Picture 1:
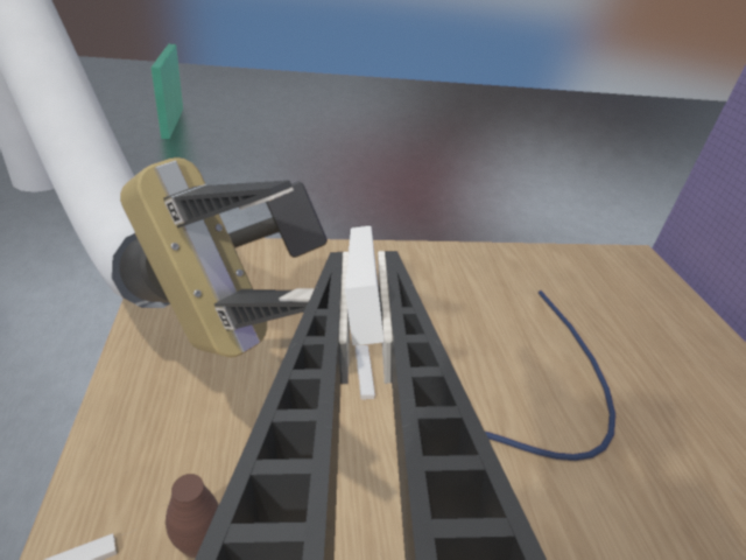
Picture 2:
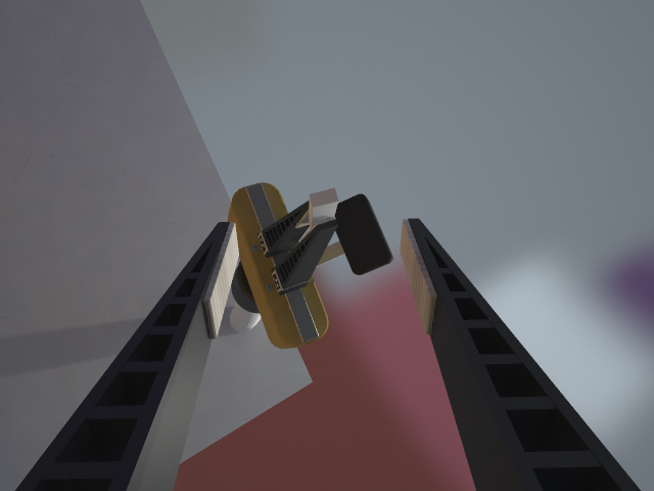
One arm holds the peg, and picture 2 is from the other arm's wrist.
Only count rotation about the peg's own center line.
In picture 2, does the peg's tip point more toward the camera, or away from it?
toward

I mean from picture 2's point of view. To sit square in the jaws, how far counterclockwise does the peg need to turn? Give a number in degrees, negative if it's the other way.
6.1

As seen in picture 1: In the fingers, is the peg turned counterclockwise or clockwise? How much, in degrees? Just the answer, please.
counterclockwise, 6.1°

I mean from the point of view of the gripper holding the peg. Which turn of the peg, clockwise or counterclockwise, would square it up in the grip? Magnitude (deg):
clockwise, 6.1°
